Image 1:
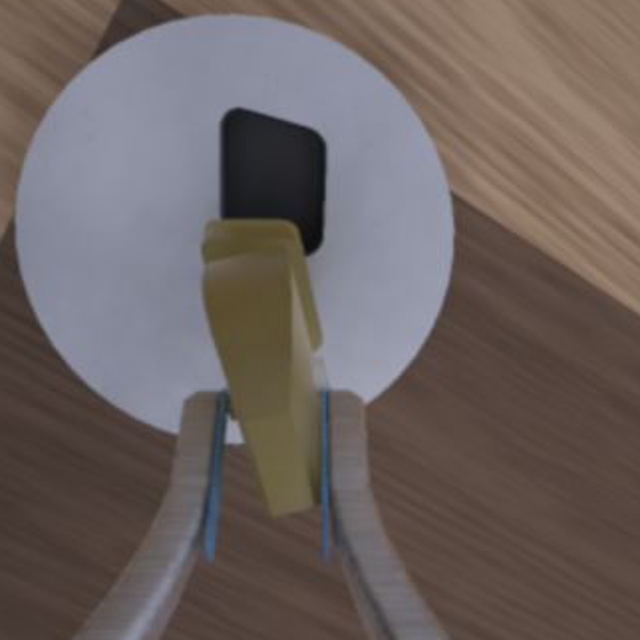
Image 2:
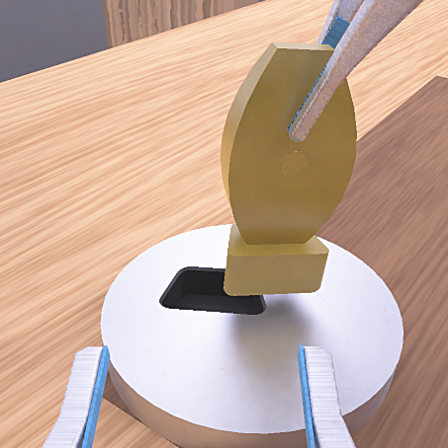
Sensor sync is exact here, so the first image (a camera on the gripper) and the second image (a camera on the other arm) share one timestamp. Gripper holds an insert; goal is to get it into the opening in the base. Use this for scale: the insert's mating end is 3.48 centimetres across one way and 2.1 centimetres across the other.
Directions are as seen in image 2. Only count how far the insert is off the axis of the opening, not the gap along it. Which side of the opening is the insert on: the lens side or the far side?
the lens side
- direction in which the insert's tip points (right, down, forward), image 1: [-0.08, -0.39, 0.92]
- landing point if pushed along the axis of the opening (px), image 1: [265, 270]
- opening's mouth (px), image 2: [214, 288]
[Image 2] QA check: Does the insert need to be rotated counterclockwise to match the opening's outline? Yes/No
No
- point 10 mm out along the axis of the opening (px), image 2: [214, 268]
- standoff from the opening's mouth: 9 mm
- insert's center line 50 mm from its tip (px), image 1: [272, 375]
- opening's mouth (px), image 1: [272, 193]
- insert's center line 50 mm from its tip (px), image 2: [288, 145]
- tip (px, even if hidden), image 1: [264, 279]
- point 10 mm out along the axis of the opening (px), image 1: [271, 200]
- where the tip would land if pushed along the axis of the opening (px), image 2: [265, 295]
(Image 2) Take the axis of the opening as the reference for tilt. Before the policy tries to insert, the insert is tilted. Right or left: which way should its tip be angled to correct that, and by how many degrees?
Right, 3 degrees
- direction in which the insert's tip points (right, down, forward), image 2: [-0.08, 0.78, 0.62]
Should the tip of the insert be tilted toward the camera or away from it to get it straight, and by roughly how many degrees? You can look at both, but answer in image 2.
Away from the camera, 4°
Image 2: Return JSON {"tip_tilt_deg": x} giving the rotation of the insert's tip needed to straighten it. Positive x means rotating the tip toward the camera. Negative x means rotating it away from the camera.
{"tip_tilt_deg": -4}
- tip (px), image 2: [267, 277]
